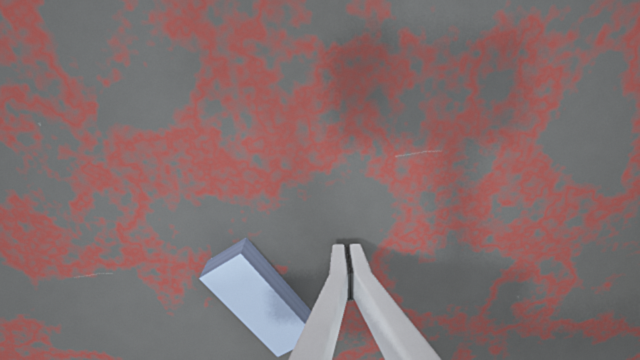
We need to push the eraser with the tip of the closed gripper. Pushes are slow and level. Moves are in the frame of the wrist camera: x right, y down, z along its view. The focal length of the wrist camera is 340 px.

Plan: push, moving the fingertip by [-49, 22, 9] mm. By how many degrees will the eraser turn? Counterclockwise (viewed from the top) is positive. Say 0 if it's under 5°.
41
